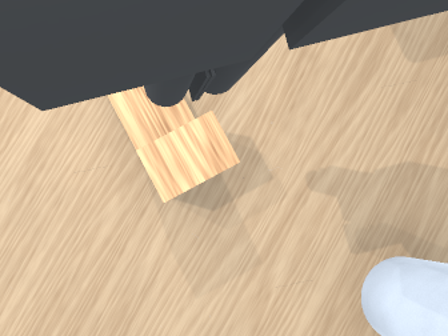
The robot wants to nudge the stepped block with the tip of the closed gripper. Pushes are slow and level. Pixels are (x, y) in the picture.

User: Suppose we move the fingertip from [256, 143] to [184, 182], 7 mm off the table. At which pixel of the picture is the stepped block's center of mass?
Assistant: [174, 146]

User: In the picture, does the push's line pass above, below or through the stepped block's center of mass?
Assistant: Below it

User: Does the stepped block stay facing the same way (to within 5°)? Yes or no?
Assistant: No
